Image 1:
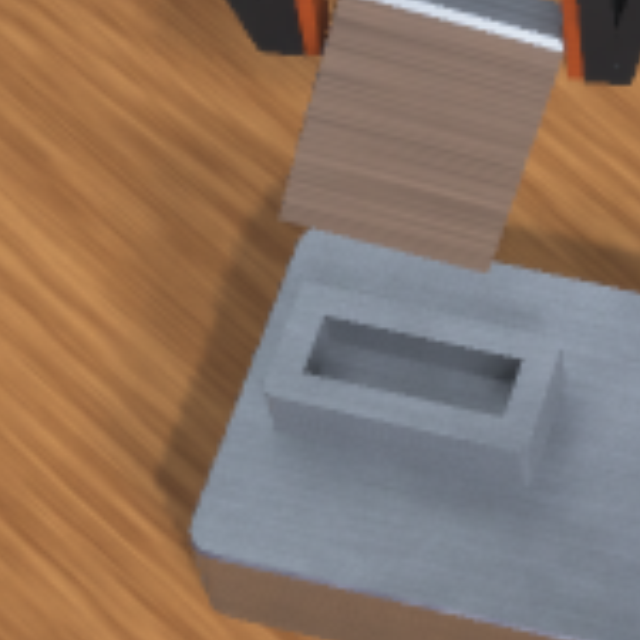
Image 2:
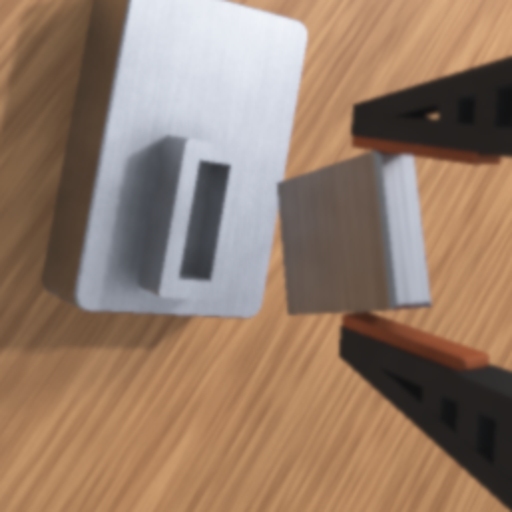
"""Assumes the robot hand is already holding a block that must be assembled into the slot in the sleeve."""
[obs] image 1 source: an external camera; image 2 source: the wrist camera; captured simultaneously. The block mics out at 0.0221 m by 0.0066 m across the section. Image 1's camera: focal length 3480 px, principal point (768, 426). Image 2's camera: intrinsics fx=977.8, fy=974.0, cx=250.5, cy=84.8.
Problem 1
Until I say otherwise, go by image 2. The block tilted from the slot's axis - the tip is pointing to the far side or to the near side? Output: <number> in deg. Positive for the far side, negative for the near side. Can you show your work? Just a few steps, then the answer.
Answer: Tip at (297, 247)
30 mm back along its center line: (389, 230)
If it were straight, that would be at (427, 285)
The difference has a component of 41.1 px to the near side
At about 4.88 px/mm, that's 41.1 / 4.88 = 8.4 mm
Its rear end leans asin(8.4 / 30) = 16° that way, so its tip points to the far side
Final answer: 16
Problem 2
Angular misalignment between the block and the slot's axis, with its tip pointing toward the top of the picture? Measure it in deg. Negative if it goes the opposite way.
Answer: -11
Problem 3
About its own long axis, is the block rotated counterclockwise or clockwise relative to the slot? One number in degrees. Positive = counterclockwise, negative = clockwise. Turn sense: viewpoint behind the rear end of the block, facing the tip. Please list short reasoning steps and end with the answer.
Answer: Across its tip, its midline runs from (292, 187) to (303, 309)
Matched to the slot, that would run from (299, 187) to (295, 309)
So it's rolled about 8° counterclockwise
Final answer: 8
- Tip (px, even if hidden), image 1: (386, 228)
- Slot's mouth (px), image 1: (412, 366)
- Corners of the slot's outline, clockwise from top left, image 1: (324, 315), (522, 359), (503, 417), (302, 372)
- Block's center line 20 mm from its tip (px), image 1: (428, 95)
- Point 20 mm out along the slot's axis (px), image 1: (394, 271)
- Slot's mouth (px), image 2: (205, 220)
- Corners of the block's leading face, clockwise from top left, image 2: (278, 187), (305, 187), (316, 308), (289, 310)
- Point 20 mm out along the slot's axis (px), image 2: (267, 239)
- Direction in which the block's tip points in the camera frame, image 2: [-0.39, 0.23, 0.89]
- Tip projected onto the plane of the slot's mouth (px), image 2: (205, 220)
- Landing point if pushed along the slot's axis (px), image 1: (412, 366)
